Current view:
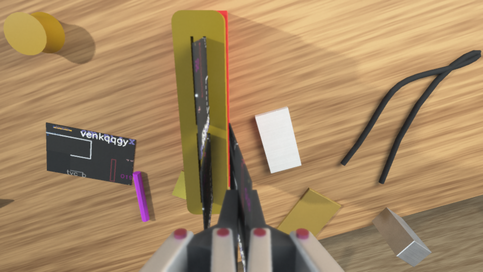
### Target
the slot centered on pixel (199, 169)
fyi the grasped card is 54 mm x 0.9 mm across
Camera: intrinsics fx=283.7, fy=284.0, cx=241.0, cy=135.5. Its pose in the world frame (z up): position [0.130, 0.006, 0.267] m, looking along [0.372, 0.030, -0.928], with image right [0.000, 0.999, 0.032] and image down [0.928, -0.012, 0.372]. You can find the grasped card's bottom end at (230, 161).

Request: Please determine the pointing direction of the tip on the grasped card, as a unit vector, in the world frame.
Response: [0.09, -0.10, -0.99]
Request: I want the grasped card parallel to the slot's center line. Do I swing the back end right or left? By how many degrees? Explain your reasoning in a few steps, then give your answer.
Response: Tip at (230, 161)
50 mm back along its center line: (239, 199)
If it were straight, that would be at (229, 207)
The difference has a component of 8.5 px right
At about 1.99 px/mm, that's 8.5 / 1.99 = 4.3 mm
Its back end leans asin(4.3 / 50) = 5° that way, so its tip points left
So: 5° left
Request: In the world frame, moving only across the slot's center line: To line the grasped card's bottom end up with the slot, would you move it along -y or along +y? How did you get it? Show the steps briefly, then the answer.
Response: Move right ≈ -19.7 mm, along [0.14, 0.99, 0.00]
Move to the far side ≈ 11.9 mm, along [0.99, -0.14, 0.00]
y: -19.7 × 0.99 + 11.9 × -0.14 = -21.2 mm
So: -y
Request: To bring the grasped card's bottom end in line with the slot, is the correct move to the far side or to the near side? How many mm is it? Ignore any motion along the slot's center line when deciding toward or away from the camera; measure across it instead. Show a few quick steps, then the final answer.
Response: Tip at (230, 161), slot at (199, 169)
Gap along the axis ≈ 6.4 mm
Pushed straight in, it lands at (230, 157)
Its miss has a component of 15.3 px to the near side
Scale that way ≈ 1.29 px/mm
Offset = 15.3 / 1.29 = 11.9 mm
So: 11.9 mm to the far side
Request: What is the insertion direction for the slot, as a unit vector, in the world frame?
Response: [0.00, 0.00, -1.00]
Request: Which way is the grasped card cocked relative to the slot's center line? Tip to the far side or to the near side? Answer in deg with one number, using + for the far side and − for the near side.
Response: 6
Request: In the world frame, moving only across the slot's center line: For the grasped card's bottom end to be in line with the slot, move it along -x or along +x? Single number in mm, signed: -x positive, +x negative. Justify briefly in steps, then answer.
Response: Move right ≈ -19.7 mm, along [0.14, 0.99, 0.00]
Move to the far side ≈ 11.9 mm, along [0.99, -0.14, 0.00]
x: -19.7 × 0.14 + 11.9 × 0.99 = 9.0 mm
So: -9.0
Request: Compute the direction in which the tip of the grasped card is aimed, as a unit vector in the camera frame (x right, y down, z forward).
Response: [-0.13, -0.29, 0.95]
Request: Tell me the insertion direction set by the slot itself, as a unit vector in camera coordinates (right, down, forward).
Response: [-0.03, -0.37, 0.93]
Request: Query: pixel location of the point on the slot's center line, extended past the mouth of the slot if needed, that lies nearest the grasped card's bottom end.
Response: (198, 174)
